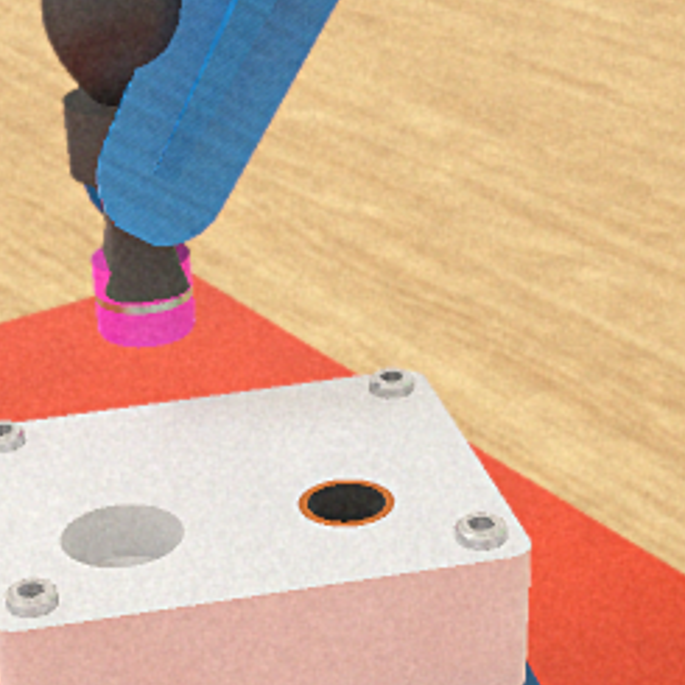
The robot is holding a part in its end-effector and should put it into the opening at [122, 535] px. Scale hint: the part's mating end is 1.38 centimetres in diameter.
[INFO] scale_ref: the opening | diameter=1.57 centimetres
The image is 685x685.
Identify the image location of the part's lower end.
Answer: (147, 327)
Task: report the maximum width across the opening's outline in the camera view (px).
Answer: 125 px
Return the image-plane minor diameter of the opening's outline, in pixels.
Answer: 63 px
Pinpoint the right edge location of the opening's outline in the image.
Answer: (184, 529)
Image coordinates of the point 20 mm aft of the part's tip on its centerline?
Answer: (134, 191)
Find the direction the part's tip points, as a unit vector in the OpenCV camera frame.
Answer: [0.06, 0.82, 0.56]
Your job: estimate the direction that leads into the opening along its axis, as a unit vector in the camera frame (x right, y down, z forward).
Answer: [0.06, 0.82, 0.56]
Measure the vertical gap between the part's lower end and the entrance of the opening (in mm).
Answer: 9.1 mm
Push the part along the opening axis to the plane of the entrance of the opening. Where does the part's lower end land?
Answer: (152, 385)
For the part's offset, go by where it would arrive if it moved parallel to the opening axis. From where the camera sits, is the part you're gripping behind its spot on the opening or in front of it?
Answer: Behind
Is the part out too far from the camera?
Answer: Yes
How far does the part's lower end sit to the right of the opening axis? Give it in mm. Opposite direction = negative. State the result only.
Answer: 6.0
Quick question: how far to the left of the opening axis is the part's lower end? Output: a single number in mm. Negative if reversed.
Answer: -6.0
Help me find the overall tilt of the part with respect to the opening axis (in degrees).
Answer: 0°
